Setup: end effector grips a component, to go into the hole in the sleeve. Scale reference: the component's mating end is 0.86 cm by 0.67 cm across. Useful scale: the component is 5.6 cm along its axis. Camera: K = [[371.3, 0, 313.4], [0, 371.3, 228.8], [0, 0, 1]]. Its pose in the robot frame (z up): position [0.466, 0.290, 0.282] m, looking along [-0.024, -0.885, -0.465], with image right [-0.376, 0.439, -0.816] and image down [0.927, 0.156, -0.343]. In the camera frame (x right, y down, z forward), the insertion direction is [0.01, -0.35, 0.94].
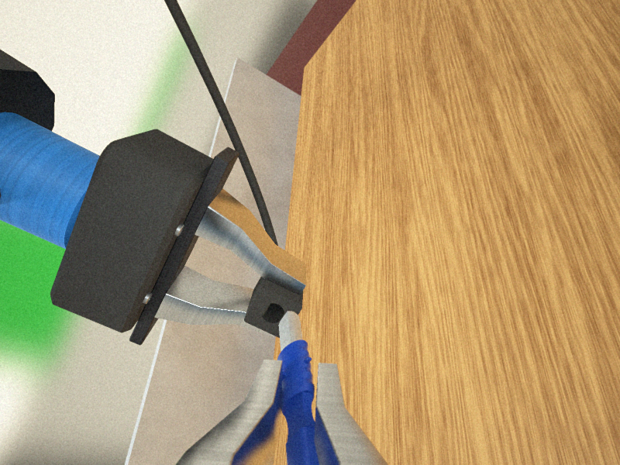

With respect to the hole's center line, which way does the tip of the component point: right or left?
left

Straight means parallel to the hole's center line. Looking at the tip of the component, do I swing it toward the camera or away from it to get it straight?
Away

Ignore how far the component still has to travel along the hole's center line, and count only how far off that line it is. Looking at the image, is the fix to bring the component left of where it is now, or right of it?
The fix is to bring it left.

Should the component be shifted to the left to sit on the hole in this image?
Yes

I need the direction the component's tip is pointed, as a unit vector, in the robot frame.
[-0.48, -0.87, -0.08]

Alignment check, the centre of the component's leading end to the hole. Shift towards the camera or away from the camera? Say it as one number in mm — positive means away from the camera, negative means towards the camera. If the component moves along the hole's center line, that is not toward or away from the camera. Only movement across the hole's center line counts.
+8

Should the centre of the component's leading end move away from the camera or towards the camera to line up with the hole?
away

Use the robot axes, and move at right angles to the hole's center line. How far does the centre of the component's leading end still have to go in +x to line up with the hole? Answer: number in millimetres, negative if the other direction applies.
+8

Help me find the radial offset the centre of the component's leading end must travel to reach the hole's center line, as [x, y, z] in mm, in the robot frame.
[8.3, -4.4, 3.0]

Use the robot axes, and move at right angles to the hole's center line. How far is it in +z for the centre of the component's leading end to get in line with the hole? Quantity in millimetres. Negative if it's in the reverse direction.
+3
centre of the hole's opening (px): (272, 313)
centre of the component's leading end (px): (288, 317)
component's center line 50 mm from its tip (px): (303, 454)
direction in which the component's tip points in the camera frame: [-0.14, -0.55, 0.82]
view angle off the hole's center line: 34°

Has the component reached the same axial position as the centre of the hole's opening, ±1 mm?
no
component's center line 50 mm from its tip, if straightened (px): (274, 427)
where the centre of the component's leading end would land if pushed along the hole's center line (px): (290, 300)
